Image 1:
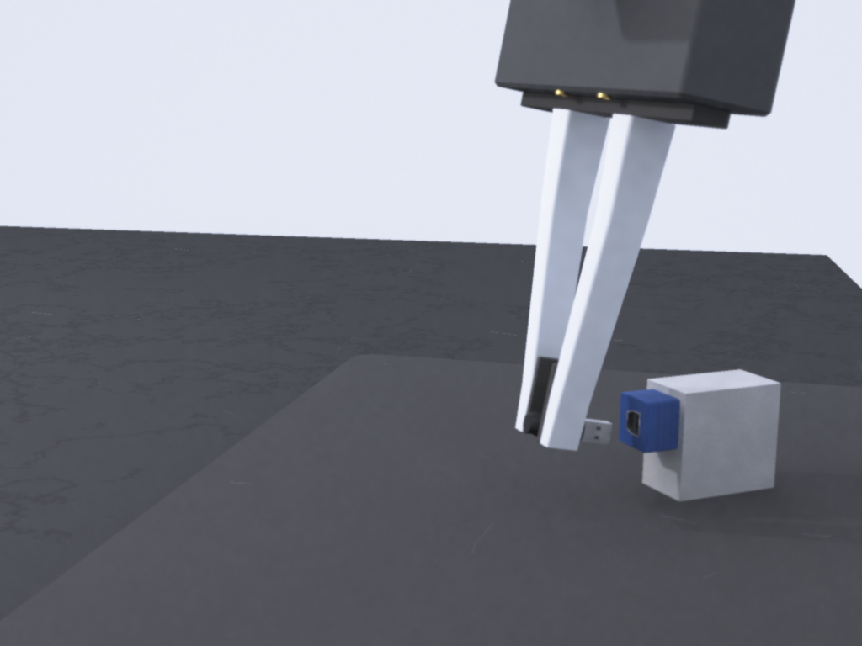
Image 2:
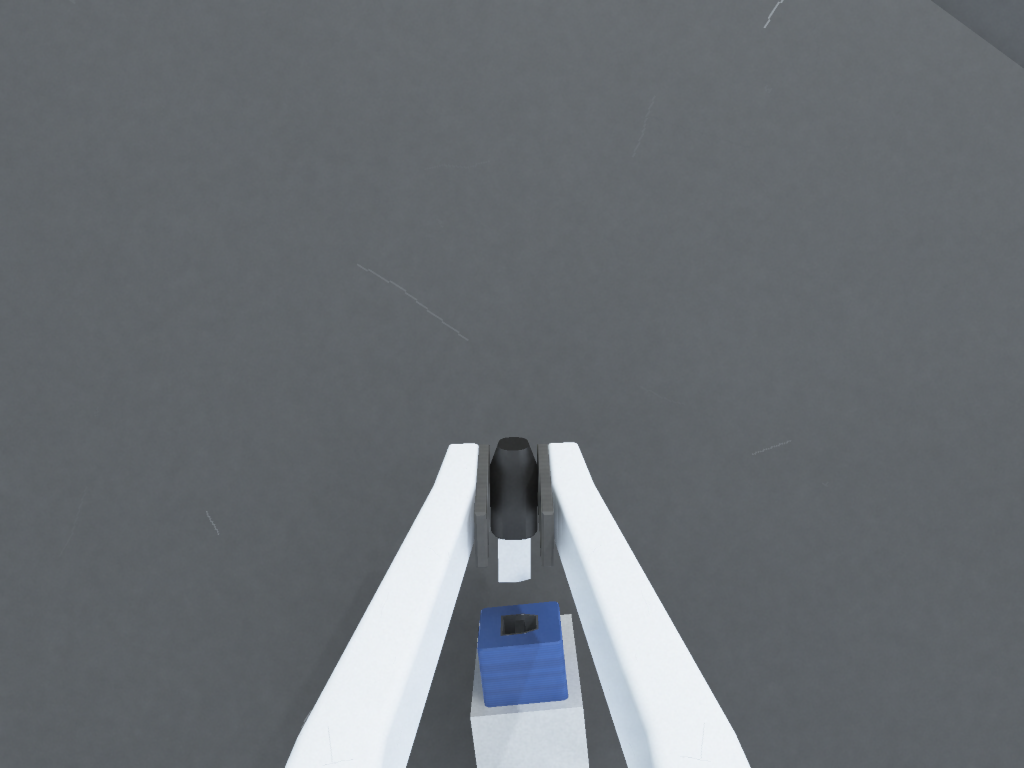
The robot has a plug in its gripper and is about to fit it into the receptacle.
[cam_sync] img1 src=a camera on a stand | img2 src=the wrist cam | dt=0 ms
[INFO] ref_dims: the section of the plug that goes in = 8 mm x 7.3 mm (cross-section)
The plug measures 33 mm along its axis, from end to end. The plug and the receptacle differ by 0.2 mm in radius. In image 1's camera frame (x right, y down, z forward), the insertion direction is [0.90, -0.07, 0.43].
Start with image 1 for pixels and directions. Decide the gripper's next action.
Tilt the plug's back end 11.9 degrees toward the bottom of the picture and 2.1 degrees toward the viewer, pivoting on its leading end. Move the plug 2.3 mm toward the top of the picture and 0.9 mm toward the viewer. Then push it straight in.

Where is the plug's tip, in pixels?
x=606, y=432

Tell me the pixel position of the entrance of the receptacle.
x=633, y=422

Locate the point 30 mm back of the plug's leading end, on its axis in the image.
x=535, y=423

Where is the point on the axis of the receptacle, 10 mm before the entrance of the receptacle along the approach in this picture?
x=610, y=425

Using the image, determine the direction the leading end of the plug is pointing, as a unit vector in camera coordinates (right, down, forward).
[0.92, 0.13, 0.37]

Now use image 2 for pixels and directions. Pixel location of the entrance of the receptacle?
x=519, y=623

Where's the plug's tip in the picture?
x=514, y=572

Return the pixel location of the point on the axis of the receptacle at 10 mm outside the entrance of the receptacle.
x=514, y=584

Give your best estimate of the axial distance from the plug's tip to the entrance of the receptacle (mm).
11.7 mm

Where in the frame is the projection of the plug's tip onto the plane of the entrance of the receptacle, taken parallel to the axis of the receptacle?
x=520, y=618

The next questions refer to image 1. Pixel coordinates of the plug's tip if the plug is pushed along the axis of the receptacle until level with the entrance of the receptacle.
x=632, y=428
